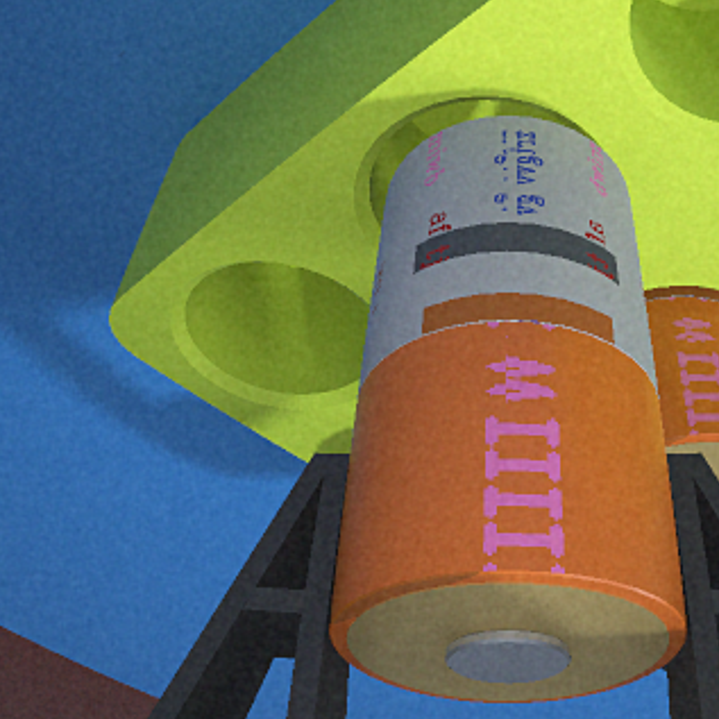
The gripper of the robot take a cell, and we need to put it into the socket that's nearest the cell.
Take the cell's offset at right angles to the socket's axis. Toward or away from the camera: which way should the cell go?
Away from the camera
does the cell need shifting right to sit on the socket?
no
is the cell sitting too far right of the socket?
yes
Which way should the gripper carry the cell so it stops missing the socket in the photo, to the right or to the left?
It should carry it to the left.
